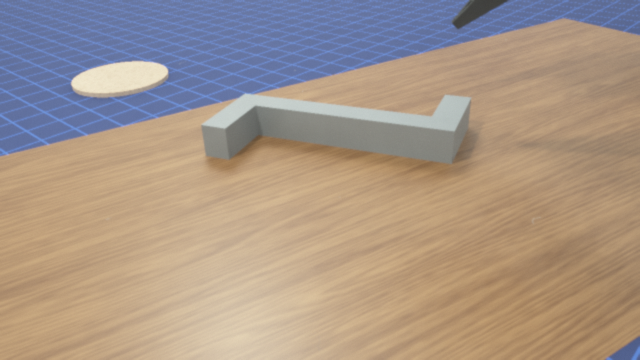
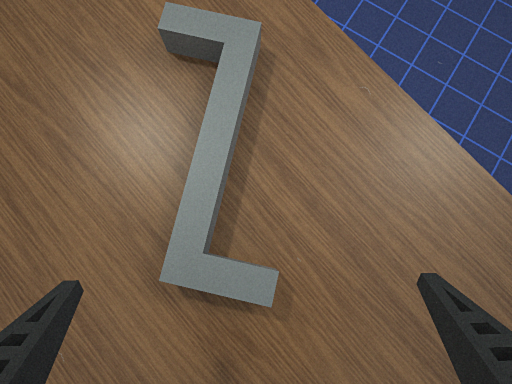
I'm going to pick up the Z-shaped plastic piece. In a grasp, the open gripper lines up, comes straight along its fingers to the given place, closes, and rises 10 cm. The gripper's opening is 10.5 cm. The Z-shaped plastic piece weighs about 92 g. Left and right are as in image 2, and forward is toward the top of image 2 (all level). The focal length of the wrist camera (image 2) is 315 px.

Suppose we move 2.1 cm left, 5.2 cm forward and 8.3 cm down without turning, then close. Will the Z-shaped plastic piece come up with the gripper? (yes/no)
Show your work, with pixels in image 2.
Open fingertips: (127, 178) and (303, 176)
Their height above the table: 0.7 cm
Way in: clear.
The fingers overlap it by 2.5 cm from their tips.
Width at the pads: 2.3 cm
Once gripped, the pads press on it head-on.
Weight: about 92 g
Center of mass: (216, 148)
The pads can hold that.
Answer: yes

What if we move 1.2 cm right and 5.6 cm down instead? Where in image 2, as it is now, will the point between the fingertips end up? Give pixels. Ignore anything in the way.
(275, 269)

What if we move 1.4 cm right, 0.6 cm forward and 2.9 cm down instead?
(285, 258)
